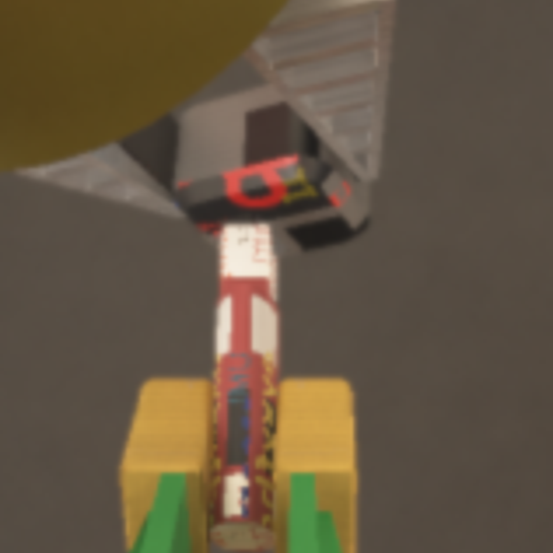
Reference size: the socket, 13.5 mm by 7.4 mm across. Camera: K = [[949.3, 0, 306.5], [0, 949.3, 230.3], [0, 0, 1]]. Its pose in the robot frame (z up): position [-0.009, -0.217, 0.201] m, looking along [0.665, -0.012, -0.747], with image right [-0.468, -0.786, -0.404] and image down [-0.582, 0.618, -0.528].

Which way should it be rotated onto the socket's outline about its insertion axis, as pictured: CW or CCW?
CCW
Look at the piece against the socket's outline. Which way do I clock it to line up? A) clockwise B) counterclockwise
B
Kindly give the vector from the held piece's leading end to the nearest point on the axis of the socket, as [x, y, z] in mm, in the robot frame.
[4.4, 5.4, -13.7]
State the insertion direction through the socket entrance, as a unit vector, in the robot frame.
[0.84, -0.54, 0.06]
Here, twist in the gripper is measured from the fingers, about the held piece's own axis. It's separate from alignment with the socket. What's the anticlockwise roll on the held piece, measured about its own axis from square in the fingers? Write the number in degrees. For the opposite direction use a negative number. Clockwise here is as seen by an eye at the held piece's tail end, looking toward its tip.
2.7
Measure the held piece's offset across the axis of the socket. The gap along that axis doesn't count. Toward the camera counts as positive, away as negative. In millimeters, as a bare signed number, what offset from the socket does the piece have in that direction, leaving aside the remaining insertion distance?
15.4
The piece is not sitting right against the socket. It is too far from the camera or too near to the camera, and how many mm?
Too near to the camera, by 15.4 mm.
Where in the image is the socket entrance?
(253, 237)
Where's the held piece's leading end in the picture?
(250, 245)
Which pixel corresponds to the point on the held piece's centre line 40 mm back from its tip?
(244, 523)
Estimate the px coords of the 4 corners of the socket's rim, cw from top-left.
(214, 221), (254, 212), (290, 251), (251, 259)
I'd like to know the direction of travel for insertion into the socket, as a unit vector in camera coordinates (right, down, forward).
[0.01, -0.85, 0.52]
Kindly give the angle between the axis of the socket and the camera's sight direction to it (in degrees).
59.0°
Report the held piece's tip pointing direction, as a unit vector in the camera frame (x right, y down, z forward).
[-0.01, -0.87, 0.49]
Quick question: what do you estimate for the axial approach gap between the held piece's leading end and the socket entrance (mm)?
10.8 mm
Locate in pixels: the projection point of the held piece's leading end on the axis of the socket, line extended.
(250, 294)
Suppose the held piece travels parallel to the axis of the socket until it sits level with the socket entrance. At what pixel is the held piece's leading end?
(253, 185)
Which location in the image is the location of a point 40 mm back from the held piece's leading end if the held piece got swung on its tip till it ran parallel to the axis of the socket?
(236, 520)
